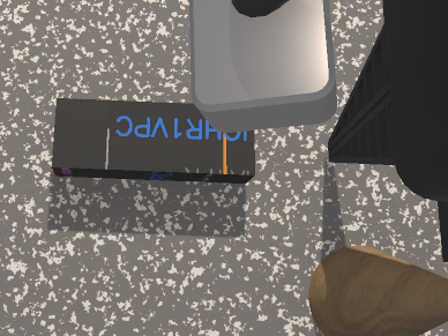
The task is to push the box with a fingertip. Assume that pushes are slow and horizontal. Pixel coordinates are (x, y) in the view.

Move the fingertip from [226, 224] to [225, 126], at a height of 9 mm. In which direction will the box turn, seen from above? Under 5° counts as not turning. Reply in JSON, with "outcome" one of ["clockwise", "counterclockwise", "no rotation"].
{"outcome": "counterclockwise"}
